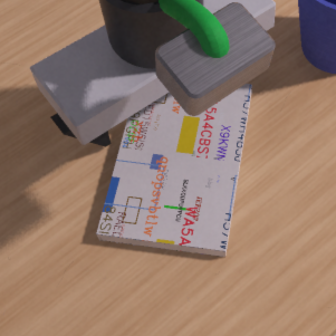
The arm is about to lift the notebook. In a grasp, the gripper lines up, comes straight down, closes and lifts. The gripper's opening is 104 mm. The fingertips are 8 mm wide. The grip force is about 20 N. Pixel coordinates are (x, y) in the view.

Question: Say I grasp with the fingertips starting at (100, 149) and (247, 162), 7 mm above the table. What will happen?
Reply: It's held firmly, and lifts cleanly.
